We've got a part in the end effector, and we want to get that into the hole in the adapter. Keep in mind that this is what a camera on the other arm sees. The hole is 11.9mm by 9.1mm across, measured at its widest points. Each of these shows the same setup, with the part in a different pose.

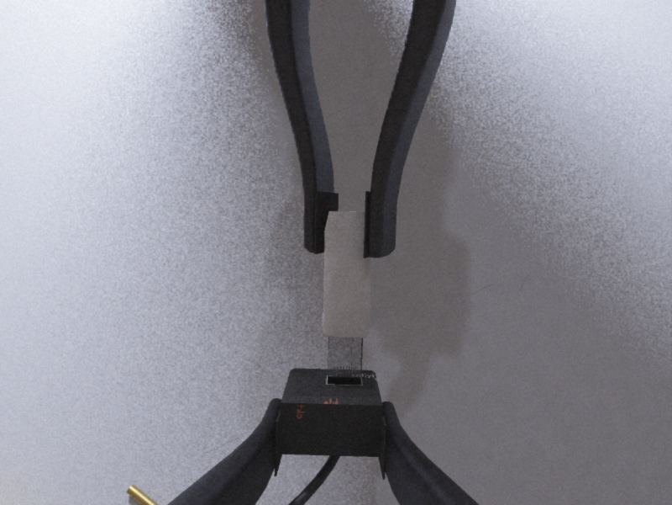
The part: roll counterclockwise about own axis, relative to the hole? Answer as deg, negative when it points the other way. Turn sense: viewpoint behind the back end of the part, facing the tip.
0
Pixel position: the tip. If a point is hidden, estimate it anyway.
(344, 373)

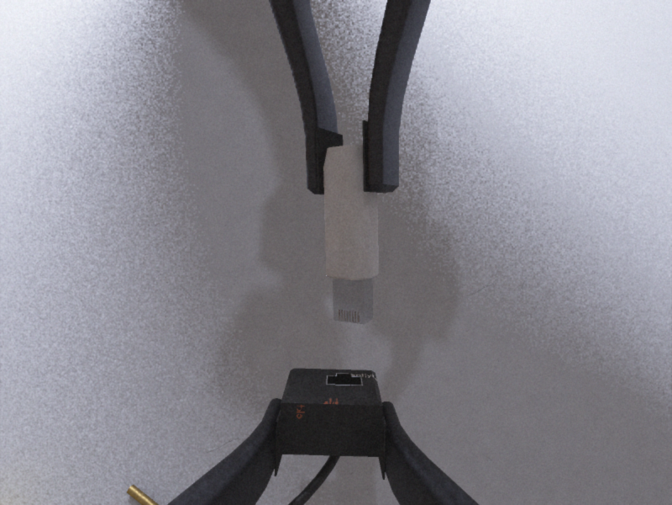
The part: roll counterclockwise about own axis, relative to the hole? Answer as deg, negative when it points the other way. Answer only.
-29
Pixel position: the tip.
(353, 320)

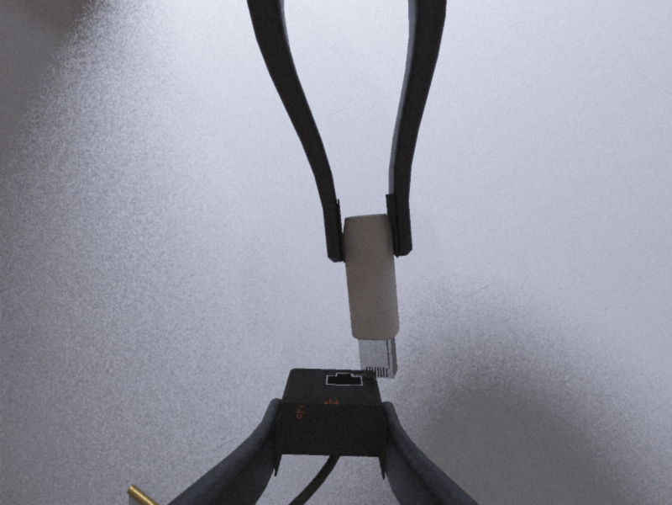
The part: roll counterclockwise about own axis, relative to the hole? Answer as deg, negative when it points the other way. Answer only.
-20
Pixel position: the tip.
(379, 373)

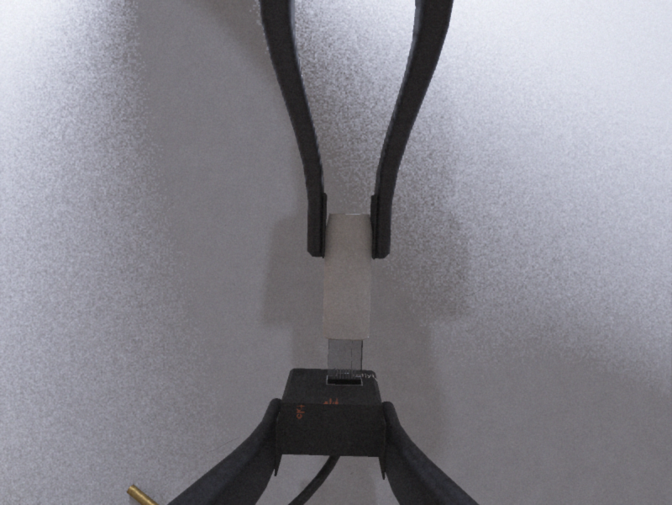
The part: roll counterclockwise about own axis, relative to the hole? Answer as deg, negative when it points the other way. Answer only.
0
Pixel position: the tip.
(344, 375)

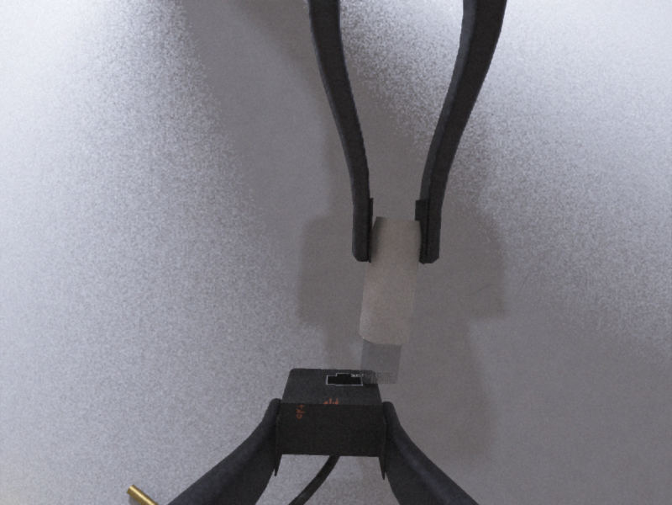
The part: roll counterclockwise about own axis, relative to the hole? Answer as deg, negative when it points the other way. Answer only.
15
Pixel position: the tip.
(377, 380)

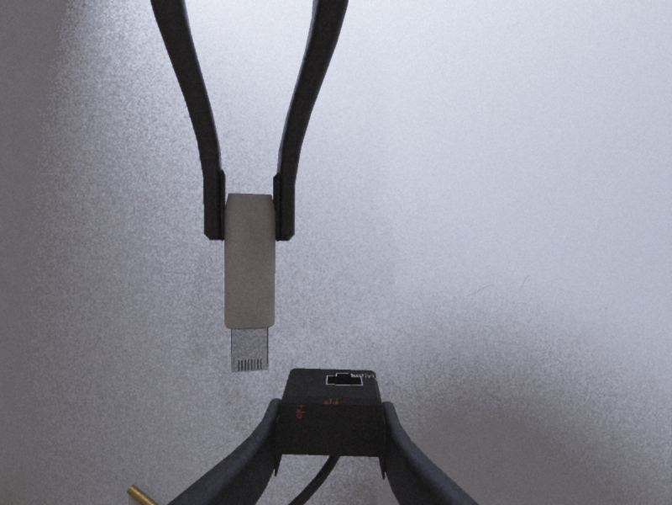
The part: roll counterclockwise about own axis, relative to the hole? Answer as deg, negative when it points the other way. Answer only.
14
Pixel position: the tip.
(249, 367)
